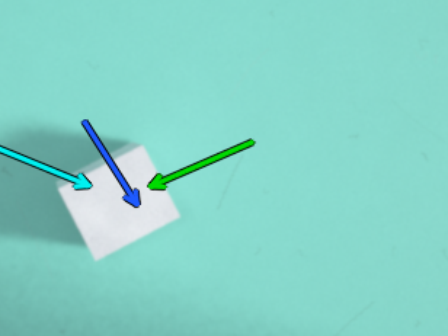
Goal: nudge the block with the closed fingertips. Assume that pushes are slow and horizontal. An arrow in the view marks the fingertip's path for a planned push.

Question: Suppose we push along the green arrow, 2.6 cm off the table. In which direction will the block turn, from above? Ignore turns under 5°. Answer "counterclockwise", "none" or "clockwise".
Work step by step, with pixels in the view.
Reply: The push goes from [251, 142] to [151, 186].
In the view, it goes mostly left.
The center of mass is at [115, 198].
The push's line passes through the center of mass.
Pushing left, through the center of mass, slides it with almost no turn.
Answer: none
